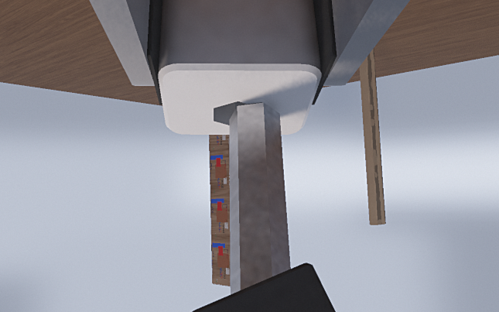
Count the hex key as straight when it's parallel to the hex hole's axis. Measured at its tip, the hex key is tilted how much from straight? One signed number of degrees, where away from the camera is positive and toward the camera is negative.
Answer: +5.0°

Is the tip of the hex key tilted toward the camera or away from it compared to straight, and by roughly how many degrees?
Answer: Away from the camera, 5.0°

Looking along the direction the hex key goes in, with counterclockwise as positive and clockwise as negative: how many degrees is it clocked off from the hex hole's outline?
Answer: -15.7°

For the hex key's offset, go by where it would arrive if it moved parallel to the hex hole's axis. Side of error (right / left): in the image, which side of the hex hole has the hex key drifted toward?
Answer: Right

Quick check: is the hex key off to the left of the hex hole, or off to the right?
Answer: It's off to the right.

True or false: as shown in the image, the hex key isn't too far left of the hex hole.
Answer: True

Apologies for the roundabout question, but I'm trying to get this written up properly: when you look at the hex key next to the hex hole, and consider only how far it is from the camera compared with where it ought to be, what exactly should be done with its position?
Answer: Move it farther from the camera
